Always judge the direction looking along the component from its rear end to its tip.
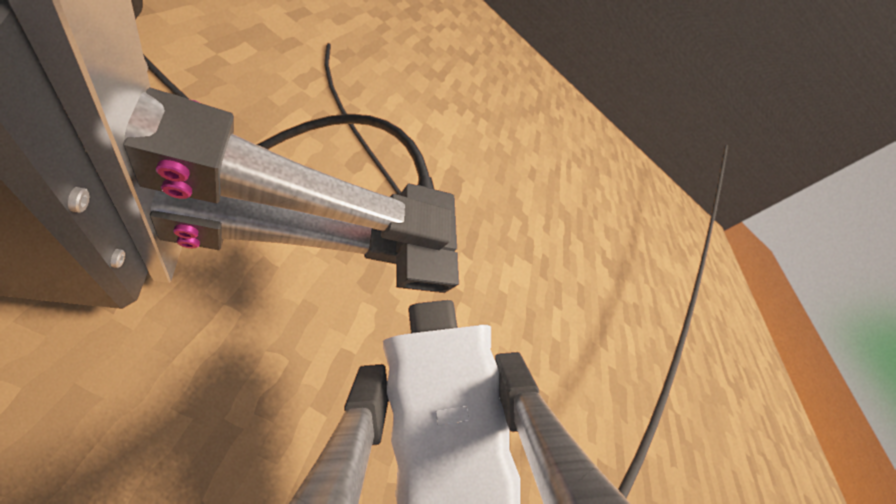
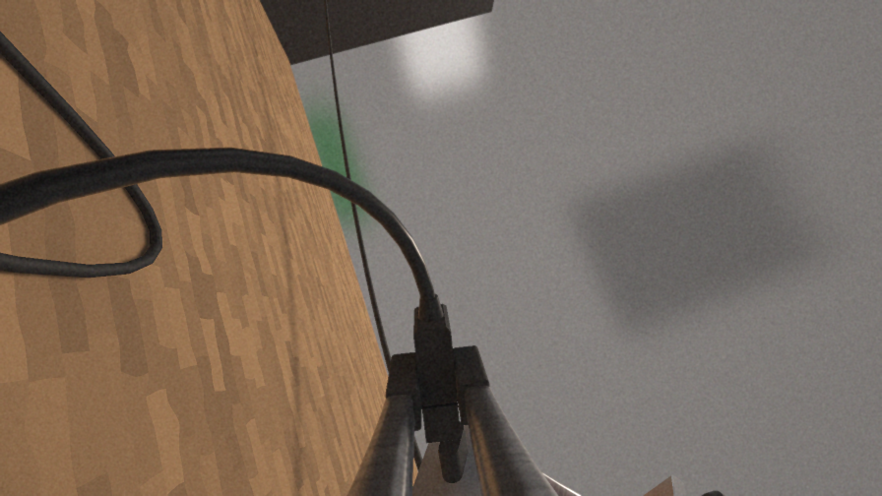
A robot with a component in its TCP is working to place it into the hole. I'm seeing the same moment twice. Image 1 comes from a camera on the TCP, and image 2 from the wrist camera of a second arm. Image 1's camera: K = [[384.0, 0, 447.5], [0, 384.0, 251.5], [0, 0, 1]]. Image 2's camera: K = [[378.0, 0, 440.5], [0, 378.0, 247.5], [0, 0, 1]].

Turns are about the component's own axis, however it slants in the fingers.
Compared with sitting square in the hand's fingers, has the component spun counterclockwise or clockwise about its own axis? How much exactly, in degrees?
Clockwise, 9 degrees
